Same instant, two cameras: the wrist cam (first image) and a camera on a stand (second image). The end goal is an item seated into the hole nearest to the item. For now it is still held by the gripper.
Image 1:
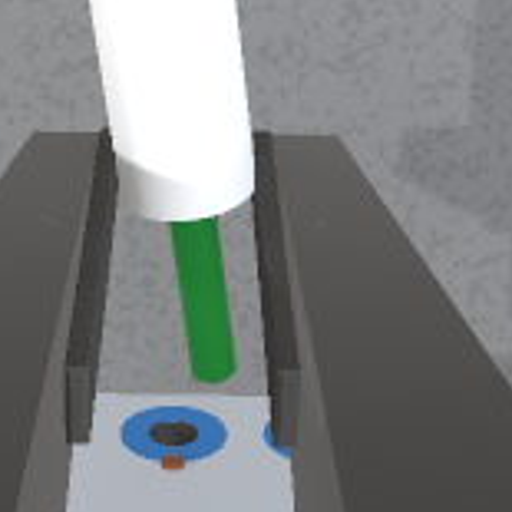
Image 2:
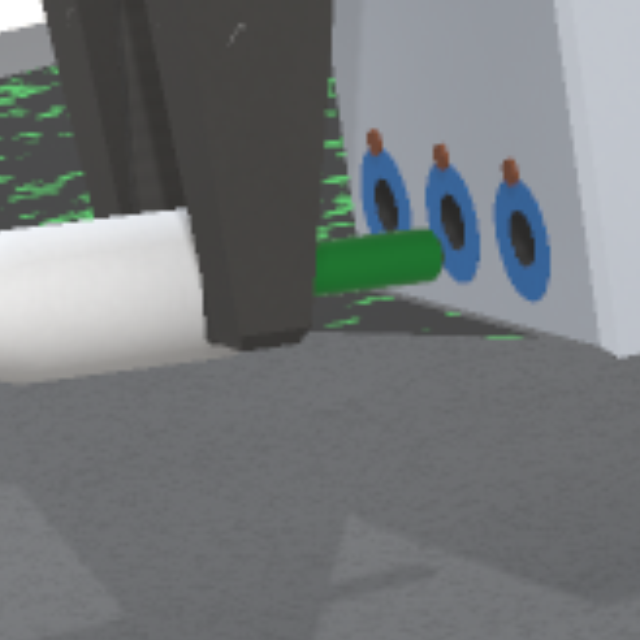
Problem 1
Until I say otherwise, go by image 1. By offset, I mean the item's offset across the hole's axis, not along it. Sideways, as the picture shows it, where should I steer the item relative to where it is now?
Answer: Further left

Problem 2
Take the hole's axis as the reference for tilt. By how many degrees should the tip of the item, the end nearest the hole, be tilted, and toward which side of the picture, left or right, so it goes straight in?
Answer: 8° to the left

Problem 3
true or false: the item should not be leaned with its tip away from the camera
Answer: true

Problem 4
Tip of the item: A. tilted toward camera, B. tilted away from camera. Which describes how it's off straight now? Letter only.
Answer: B

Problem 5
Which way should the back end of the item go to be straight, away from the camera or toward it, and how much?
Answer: Away from the camera, 6 degrees.
